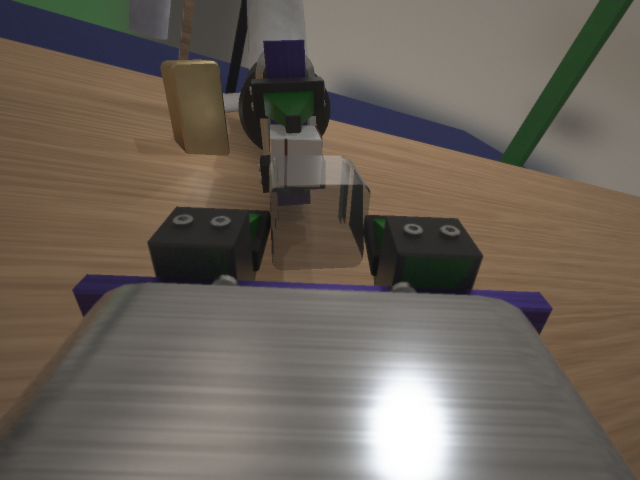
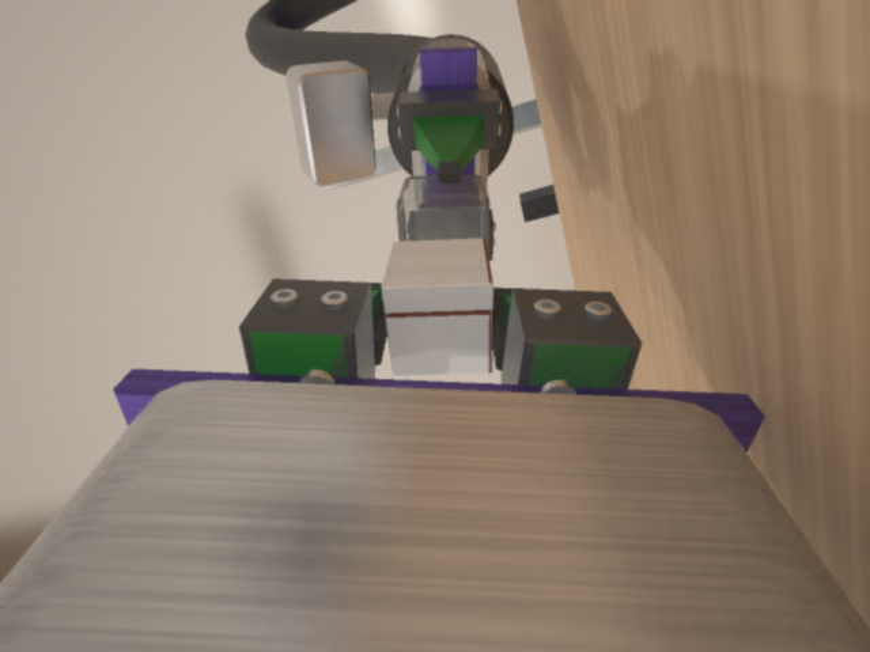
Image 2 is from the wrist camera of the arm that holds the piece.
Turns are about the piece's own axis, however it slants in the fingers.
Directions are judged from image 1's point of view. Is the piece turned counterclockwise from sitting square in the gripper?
no
